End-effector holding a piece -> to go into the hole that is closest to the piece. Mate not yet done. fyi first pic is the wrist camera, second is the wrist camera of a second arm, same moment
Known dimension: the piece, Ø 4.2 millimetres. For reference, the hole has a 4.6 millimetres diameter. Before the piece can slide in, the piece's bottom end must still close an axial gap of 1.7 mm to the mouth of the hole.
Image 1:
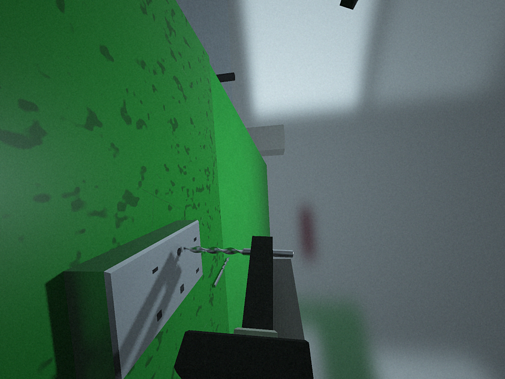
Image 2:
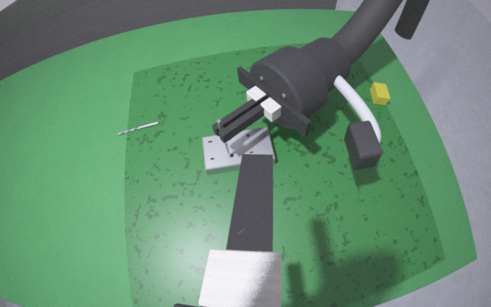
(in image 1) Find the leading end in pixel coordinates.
x=184, y=248
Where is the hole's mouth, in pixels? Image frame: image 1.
x=179, y=251
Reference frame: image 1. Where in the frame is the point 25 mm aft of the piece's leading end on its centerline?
x=223, y=250
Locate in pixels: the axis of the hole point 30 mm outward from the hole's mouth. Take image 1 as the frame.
x=227, y=251
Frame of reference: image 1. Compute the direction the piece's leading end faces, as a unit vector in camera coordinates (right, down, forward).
[-1.00, -0.02, 0.09]
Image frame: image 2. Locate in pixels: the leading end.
x=228, y=155
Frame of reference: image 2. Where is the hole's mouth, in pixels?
x=231, y=155
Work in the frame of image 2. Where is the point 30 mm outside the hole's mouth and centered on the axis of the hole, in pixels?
x=229, y=143
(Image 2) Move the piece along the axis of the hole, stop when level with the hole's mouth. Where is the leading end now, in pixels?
x=229, y=156
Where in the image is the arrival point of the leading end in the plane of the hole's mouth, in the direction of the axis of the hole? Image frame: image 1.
x=181, y=248
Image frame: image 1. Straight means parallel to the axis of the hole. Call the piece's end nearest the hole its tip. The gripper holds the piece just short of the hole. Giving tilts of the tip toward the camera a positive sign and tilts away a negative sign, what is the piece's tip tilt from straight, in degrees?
+3°
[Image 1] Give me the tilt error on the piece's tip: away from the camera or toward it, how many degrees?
Toward the camera, 3°
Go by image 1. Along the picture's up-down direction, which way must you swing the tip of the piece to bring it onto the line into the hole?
Downward
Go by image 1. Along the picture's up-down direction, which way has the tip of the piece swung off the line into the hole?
Upward
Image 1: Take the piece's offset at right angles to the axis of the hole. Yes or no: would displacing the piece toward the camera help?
Yes
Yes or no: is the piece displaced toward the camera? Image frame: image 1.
No
